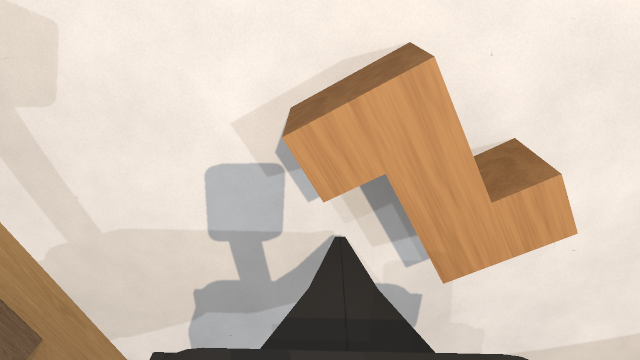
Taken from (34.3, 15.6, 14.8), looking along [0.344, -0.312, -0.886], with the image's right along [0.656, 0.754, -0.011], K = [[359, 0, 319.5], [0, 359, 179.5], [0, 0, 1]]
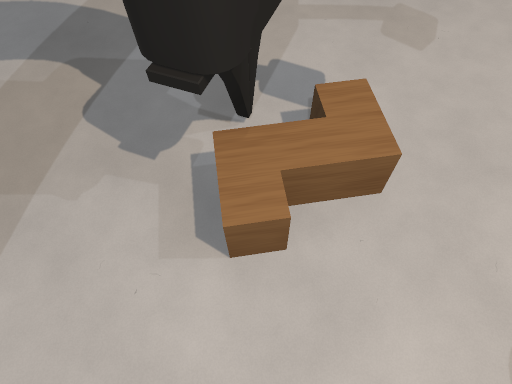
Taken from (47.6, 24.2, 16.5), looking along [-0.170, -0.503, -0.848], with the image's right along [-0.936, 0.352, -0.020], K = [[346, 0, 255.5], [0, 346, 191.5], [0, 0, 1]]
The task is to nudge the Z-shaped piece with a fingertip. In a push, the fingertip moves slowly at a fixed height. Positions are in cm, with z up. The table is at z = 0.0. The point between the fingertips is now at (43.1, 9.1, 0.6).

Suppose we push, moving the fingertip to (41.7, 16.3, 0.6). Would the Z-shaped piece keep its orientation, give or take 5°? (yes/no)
no

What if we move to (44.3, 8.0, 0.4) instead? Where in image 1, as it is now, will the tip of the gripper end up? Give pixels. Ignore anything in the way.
(337, 265)
